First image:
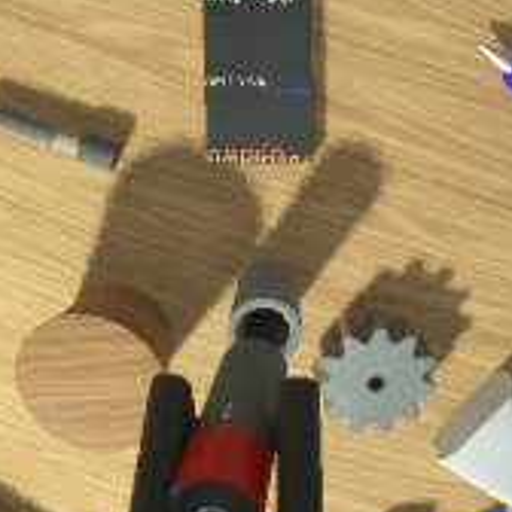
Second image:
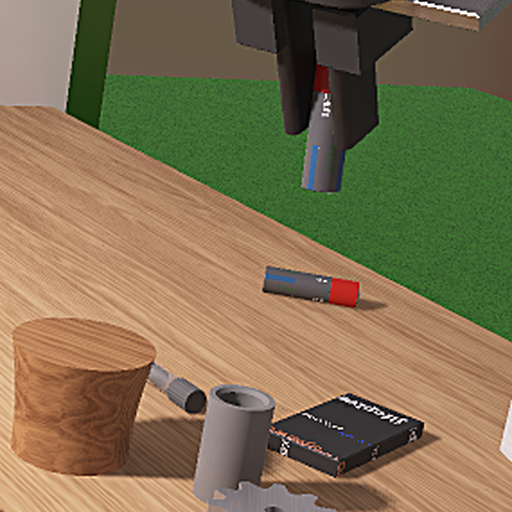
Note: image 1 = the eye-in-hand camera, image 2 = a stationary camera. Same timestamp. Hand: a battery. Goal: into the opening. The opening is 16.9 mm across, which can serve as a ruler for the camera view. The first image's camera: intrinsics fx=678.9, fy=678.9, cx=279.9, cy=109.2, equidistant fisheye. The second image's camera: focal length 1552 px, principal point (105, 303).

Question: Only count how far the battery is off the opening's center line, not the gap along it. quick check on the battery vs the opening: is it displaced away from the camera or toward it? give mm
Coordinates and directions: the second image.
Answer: away from the camera, 21.4 mm
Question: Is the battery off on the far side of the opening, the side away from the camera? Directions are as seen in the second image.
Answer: Yes
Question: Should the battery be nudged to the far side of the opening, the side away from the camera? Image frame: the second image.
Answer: No
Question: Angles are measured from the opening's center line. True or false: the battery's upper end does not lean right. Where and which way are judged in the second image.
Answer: true
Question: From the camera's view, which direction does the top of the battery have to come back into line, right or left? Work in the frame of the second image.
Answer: Right
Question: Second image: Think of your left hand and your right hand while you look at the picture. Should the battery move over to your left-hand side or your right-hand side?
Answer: It should move over to the left-hand side.
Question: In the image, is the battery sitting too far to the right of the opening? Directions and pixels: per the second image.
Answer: Yes
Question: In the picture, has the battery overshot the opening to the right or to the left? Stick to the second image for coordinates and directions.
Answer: It has overshot to the right.
